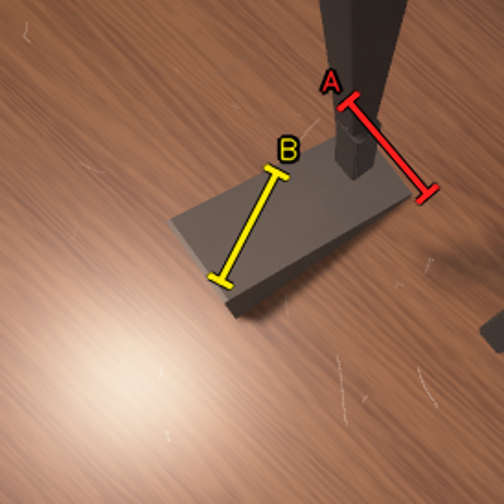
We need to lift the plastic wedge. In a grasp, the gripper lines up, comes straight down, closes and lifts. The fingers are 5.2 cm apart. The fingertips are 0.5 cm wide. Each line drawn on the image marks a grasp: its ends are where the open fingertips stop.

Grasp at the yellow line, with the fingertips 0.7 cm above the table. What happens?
A finger hits the plastic wedge on the way in.
